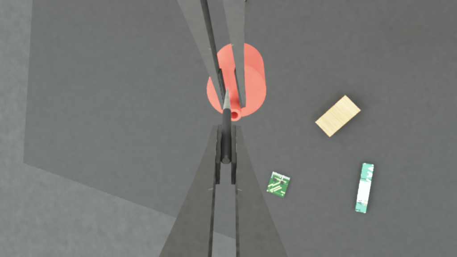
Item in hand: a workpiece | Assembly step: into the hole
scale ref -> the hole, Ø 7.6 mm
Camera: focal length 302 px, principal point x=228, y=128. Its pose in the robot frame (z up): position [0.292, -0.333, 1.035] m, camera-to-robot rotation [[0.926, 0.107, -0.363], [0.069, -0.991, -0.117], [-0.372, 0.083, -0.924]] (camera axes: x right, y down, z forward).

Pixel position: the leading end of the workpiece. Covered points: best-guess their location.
x=227, y=87
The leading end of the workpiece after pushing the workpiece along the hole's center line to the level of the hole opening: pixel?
x=228, y=78
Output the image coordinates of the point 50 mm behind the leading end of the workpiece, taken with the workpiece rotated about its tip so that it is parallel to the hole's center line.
x=222, y=119
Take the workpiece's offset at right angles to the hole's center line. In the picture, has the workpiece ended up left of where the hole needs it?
Yes
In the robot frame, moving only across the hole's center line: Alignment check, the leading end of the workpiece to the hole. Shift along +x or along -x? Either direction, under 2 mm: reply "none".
none
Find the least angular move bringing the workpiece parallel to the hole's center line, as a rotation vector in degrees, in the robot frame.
[0, -3, -1]
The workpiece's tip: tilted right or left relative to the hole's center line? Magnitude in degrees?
left, 3°
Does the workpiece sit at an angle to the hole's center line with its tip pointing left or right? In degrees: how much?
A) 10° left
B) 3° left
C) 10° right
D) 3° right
B
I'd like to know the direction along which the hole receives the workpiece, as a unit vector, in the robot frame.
[-0.31, 0.44, -0.84]
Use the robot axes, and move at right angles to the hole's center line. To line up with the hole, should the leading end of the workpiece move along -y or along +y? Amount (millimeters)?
-y, 31.7 mm
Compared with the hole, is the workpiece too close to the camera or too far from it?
Too close
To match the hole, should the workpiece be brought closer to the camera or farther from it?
Farther
